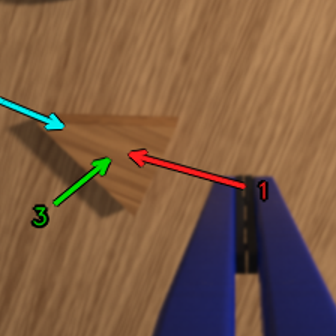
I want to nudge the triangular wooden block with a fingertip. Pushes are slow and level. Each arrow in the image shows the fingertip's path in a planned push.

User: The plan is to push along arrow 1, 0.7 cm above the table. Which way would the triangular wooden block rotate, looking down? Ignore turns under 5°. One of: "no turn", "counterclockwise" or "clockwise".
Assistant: no turn
